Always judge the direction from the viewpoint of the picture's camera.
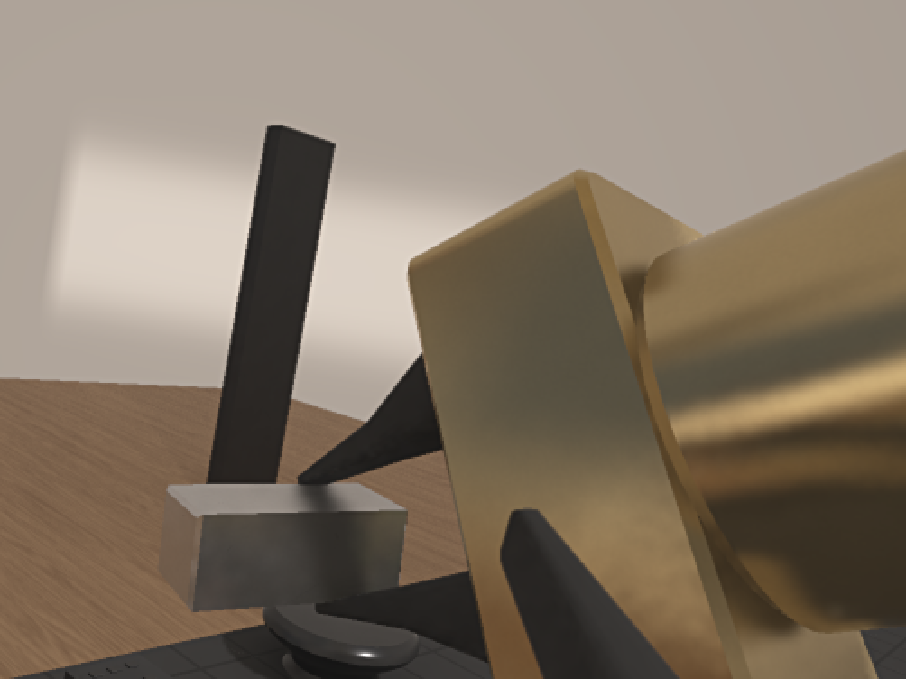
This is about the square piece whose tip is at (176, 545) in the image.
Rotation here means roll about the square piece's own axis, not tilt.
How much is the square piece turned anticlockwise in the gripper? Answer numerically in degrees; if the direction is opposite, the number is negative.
-31

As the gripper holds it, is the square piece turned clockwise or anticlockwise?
Clockwise
